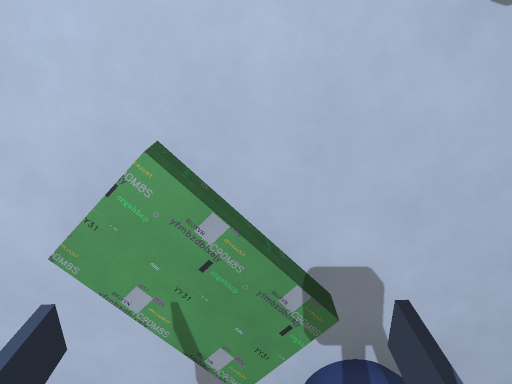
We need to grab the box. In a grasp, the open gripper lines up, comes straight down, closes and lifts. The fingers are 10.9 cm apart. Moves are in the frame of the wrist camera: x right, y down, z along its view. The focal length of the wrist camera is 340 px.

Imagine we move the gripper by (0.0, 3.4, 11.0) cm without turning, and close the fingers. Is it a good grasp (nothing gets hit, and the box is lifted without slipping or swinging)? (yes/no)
no

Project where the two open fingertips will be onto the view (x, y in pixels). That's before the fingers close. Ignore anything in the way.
(158, 310) and (324, 308)

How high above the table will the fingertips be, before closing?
1.3 cm
